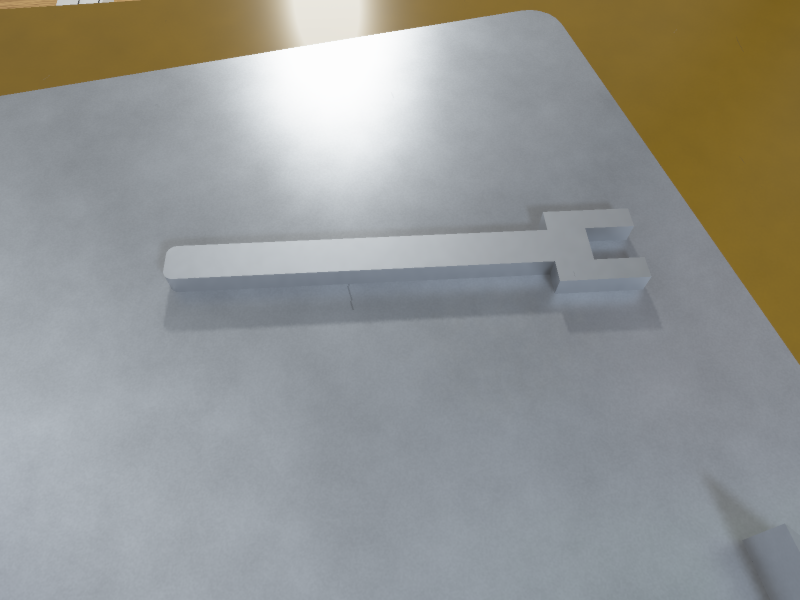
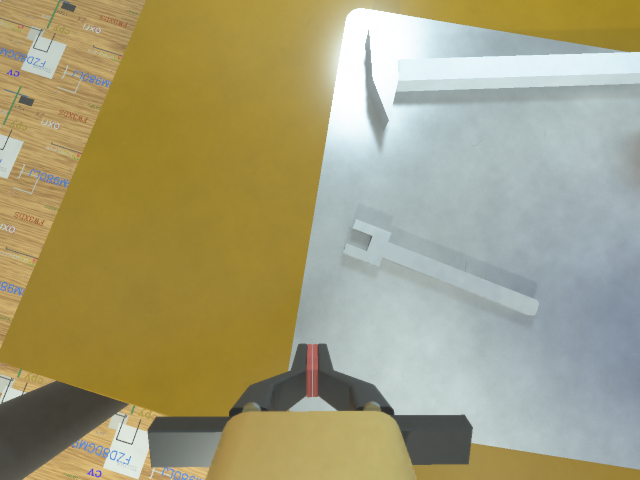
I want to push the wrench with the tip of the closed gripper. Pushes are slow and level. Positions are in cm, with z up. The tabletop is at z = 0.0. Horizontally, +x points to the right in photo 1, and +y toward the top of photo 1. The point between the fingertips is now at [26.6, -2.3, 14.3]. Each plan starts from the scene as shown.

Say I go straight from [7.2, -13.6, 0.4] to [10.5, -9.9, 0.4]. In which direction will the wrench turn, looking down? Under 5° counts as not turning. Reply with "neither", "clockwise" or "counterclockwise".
clockwise

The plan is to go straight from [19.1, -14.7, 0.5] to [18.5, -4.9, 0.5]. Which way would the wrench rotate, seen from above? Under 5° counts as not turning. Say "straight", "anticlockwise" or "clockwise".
anticlockwise

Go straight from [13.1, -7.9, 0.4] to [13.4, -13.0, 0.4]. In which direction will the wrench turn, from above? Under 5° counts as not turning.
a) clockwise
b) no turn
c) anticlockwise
c
